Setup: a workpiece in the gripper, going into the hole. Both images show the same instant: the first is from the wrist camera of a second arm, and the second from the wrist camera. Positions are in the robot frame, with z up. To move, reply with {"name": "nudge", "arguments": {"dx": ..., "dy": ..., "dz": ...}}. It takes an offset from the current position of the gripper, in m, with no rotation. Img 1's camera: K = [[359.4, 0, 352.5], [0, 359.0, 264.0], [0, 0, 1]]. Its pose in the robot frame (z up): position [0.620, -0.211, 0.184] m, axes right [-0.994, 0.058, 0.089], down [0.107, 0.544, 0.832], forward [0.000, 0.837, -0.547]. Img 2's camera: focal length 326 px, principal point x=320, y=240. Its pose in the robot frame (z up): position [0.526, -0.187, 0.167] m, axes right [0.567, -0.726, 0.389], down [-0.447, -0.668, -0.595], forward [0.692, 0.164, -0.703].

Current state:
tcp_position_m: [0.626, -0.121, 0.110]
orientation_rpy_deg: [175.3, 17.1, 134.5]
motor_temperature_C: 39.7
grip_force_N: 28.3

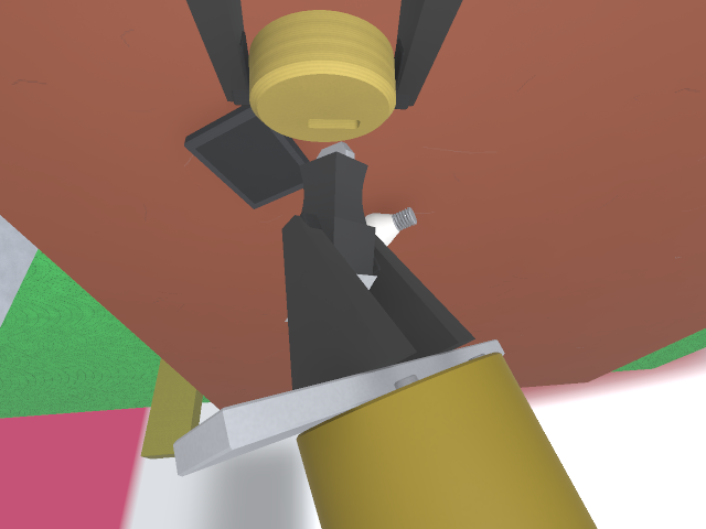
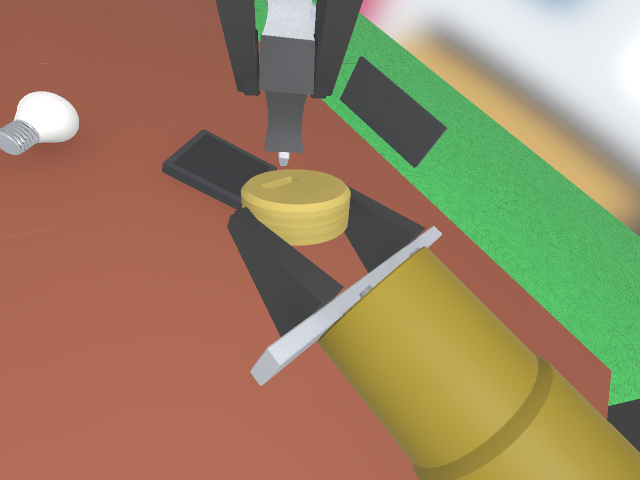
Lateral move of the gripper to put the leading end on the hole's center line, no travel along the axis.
{"name": "nudge", "arguments": {"dx": 0.000, "dy": 0.002, "dz": -0.001}}
